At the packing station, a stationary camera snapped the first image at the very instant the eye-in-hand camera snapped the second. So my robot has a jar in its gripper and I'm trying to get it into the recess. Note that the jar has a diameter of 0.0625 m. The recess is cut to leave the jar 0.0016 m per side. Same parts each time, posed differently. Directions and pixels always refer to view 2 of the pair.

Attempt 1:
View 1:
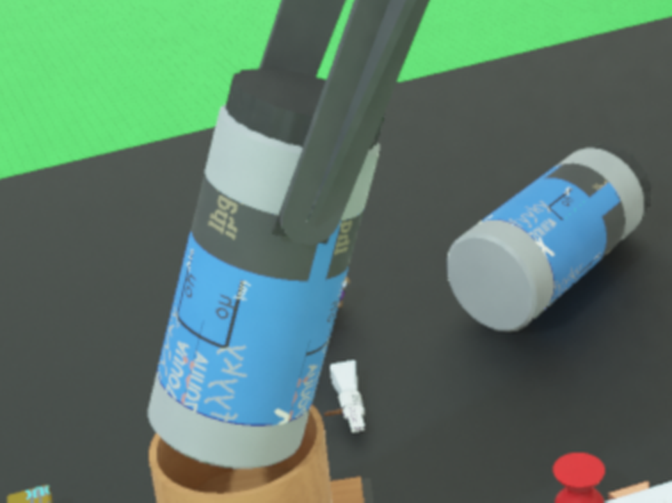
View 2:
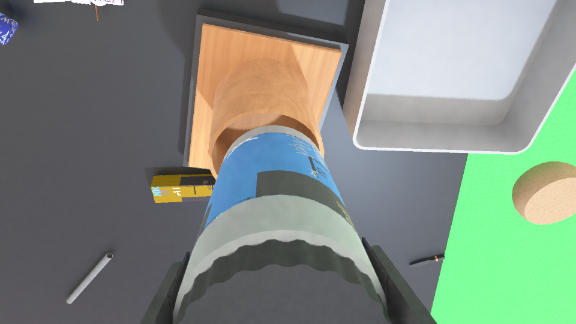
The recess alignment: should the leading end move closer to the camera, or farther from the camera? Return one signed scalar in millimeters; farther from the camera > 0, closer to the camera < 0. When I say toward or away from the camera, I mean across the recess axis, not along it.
-4.7
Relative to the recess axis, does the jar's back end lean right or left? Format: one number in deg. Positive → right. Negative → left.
-1
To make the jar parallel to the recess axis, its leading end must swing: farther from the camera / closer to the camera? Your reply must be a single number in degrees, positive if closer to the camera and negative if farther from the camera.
20
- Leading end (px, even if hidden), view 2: (273, 175)
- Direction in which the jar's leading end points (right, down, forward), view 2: [-0.05, -0.31, 0.95]
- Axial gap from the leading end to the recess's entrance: 10.4 mm

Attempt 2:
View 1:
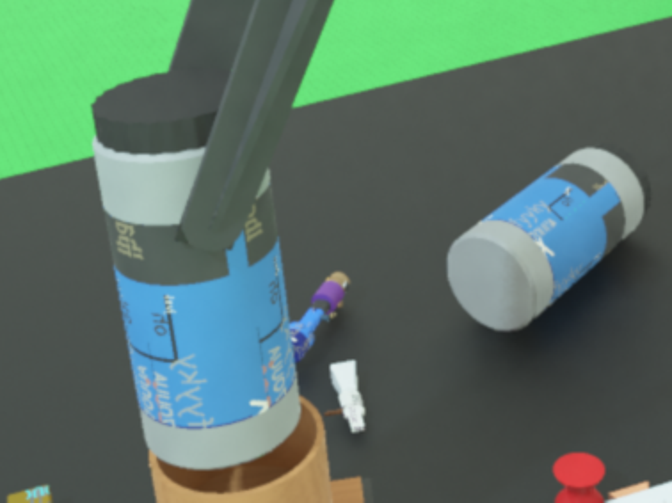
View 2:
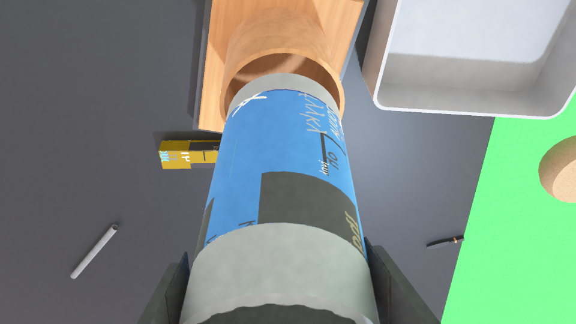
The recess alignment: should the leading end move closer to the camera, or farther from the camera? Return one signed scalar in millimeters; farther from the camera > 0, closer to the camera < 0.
-4.4
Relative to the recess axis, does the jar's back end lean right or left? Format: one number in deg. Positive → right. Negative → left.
-3
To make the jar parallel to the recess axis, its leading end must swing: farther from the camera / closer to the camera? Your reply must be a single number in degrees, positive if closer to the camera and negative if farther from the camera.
0
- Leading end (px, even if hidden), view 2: (283, 122)
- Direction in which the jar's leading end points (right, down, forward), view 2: [0.00, -0.61, 0.79]
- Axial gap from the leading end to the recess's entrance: 8.8 mm

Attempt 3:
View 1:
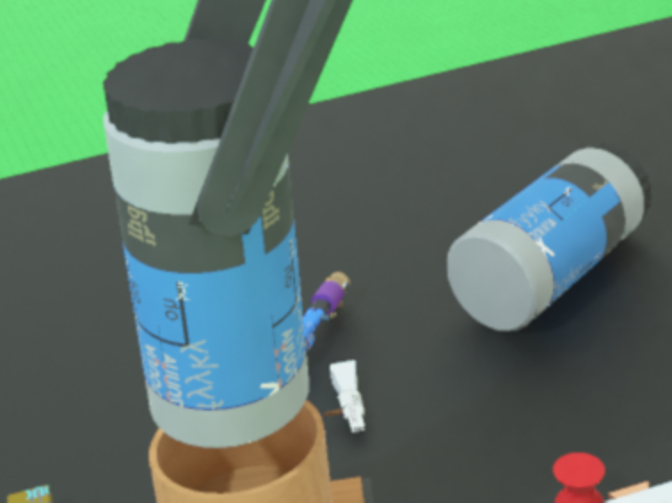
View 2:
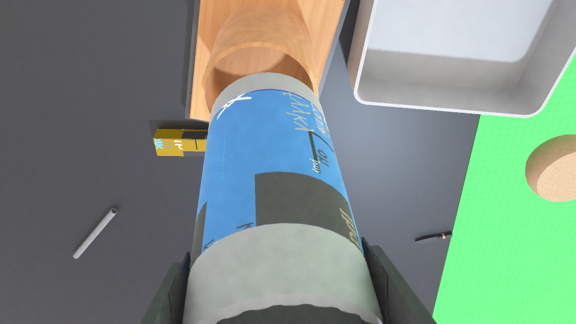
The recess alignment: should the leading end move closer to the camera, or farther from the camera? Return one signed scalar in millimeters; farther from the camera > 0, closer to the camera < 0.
-0.2
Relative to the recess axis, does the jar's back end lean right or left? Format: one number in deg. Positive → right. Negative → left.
4
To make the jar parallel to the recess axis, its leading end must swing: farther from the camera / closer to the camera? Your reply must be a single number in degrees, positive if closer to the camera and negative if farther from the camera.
1
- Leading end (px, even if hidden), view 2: (267, 122)
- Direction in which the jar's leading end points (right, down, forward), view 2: [-0.08, -0.62, 0.78]
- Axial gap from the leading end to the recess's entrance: 25.1 mm
